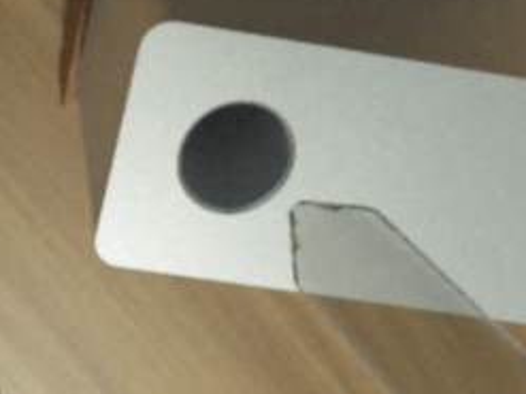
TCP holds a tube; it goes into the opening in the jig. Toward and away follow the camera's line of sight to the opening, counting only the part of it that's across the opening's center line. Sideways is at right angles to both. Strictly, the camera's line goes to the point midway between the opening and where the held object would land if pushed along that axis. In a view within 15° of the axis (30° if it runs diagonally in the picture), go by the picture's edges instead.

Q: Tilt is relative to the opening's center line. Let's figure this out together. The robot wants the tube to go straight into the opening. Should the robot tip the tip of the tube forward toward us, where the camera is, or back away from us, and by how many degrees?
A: Back away from us, 7.4 degrees.
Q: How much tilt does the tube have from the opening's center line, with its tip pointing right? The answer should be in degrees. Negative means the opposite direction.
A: -13.9
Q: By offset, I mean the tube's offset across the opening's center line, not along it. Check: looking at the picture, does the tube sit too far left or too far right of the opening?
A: Too far right
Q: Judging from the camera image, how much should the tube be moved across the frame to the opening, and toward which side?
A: 5.6 mm toward the left
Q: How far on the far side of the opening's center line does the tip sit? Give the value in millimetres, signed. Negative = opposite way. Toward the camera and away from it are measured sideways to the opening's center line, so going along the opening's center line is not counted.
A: -1.1
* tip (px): (300, 212)
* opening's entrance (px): (235, 159)
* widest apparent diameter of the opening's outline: 115 px
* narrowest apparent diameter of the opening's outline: 100 px
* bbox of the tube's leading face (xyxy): [288, 200, 312, 223]
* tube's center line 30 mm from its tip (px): (417, 334)
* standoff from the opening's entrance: 23.2 mm
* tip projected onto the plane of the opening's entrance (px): (271, 135)
